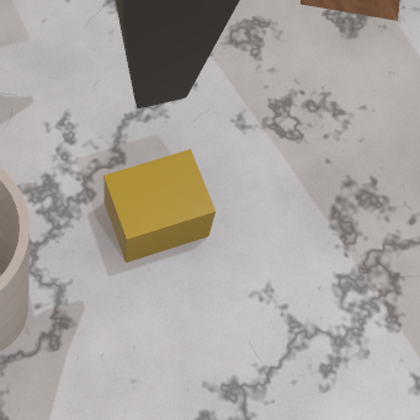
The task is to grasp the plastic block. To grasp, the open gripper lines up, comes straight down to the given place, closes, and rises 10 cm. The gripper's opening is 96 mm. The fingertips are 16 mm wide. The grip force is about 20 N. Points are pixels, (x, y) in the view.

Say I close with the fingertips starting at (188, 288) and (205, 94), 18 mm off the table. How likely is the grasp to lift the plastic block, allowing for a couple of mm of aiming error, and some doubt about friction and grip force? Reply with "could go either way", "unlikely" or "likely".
could go either way
